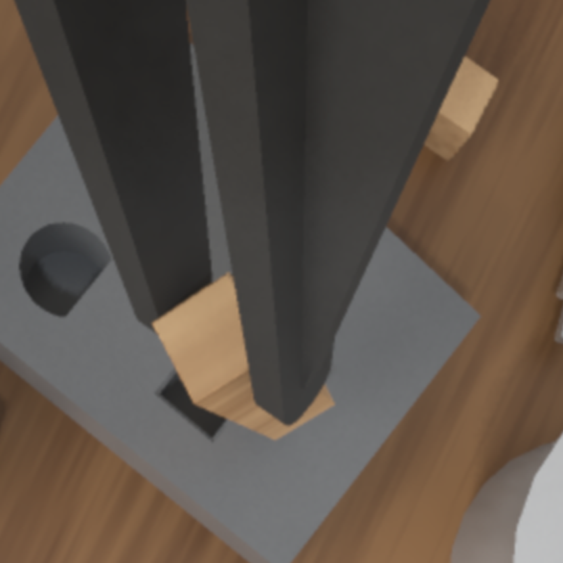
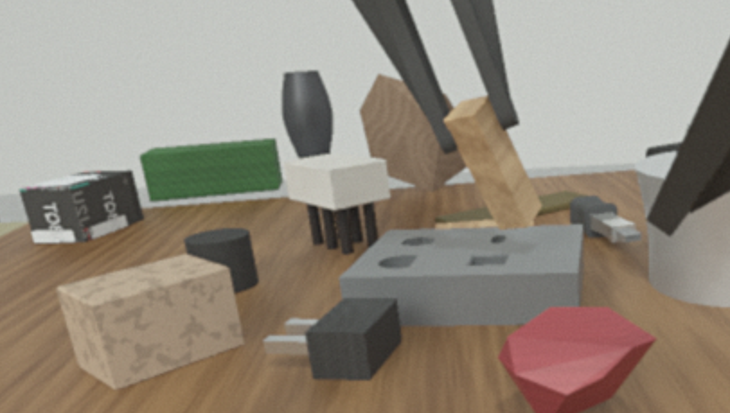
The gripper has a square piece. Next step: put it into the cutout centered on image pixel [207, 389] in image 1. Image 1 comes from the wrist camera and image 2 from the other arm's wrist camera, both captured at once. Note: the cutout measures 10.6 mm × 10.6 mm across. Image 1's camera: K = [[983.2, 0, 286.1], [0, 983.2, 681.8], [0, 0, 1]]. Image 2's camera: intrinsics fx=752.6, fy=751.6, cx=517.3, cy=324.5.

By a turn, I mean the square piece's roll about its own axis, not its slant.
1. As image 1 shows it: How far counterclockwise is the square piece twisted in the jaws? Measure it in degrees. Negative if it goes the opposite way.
-26
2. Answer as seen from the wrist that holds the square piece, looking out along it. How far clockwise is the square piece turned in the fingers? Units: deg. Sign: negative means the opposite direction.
26
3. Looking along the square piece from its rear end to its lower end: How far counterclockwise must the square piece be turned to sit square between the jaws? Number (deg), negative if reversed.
26
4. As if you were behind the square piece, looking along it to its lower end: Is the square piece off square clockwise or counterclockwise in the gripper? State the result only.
Clockwise
